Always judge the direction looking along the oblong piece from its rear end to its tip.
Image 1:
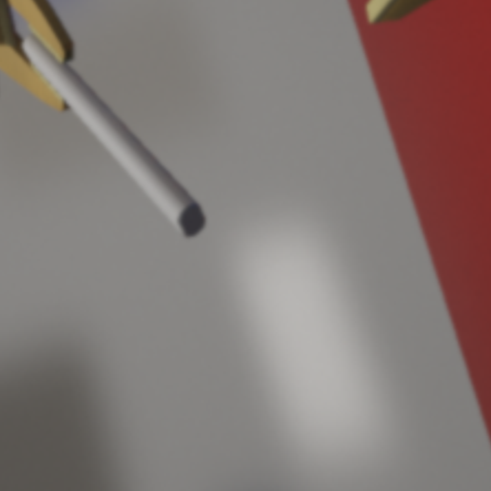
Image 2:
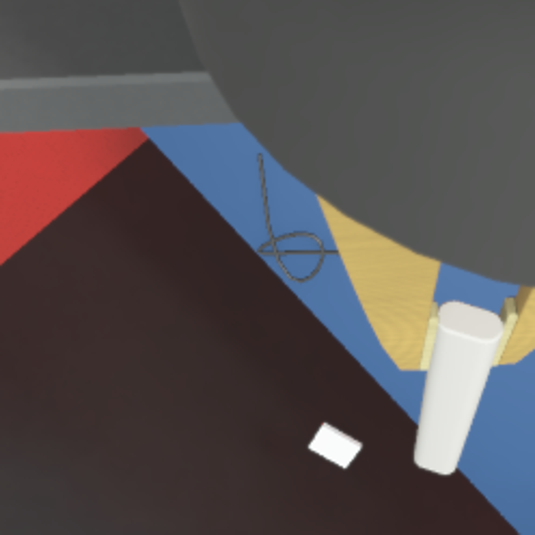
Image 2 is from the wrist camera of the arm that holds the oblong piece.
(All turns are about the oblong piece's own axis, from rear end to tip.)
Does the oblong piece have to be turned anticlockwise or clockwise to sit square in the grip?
Anticlockwise
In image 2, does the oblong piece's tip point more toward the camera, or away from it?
Away
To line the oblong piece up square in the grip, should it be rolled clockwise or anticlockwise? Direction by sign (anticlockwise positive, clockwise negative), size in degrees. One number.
24
